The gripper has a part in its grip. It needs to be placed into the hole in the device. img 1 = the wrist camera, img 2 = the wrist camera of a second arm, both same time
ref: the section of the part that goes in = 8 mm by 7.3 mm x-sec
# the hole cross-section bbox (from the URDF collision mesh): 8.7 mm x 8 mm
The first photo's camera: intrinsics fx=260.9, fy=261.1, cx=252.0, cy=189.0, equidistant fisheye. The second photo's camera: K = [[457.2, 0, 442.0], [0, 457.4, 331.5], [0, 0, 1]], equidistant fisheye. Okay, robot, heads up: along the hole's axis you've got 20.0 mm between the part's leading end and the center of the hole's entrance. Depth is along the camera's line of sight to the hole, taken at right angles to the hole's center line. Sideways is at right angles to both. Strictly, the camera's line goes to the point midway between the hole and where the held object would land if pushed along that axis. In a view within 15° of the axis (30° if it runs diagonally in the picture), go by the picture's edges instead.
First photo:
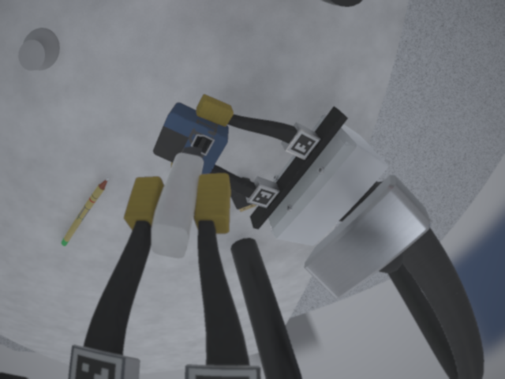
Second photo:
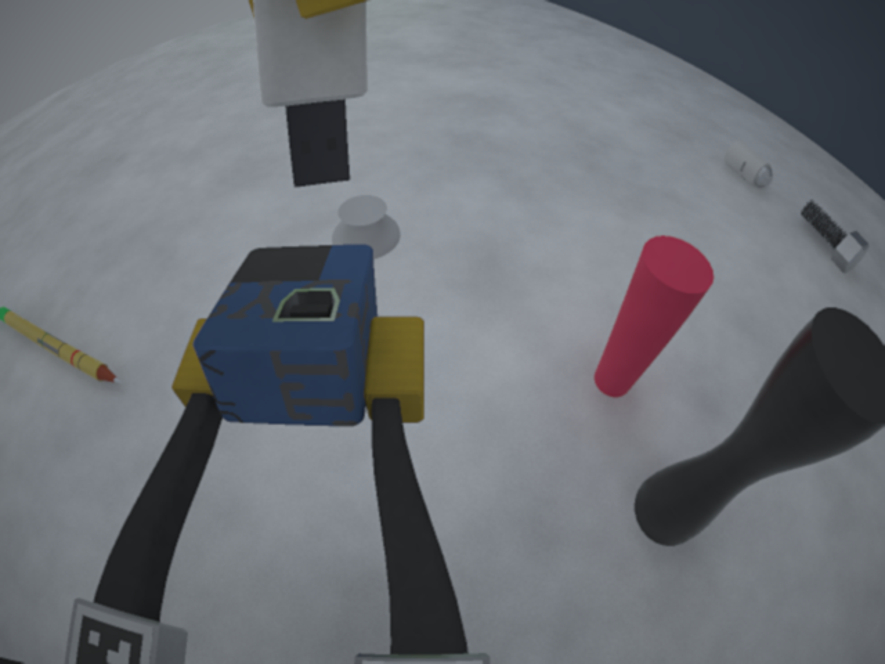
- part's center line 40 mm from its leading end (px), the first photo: [174, 219]
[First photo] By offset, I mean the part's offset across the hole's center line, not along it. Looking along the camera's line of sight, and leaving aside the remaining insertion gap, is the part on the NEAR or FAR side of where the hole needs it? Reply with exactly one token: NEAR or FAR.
NEAR
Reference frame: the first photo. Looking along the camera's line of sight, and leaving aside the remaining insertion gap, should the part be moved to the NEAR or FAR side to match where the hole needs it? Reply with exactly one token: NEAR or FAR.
FAR
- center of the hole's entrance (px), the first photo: [201, 144]
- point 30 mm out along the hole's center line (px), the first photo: [193, 177]
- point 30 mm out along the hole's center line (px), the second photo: [282, 118]
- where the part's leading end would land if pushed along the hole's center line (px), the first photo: [198, 135]
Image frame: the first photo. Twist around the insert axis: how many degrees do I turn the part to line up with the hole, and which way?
14.9°, clockwise
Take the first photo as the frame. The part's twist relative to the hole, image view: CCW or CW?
CCW
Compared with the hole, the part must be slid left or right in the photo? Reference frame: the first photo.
Right
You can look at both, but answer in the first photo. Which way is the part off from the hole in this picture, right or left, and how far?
Left, 3 mm
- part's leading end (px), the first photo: [192, 154]
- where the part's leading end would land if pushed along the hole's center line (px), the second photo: [334, 291]
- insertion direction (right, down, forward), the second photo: [-0.02, 0.79, 0.61]
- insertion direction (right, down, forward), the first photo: [-0.05, -0.59, 0.80]
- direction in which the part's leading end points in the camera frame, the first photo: [-0.05, -0.59, 0.80]
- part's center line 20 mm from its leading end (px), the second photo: [311, 41]
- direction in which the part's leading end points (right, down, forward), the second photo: [-0.02, 0.79, 0.61]
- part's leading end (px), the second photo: [321, 177]
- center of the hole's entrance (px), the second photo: [308, 304]
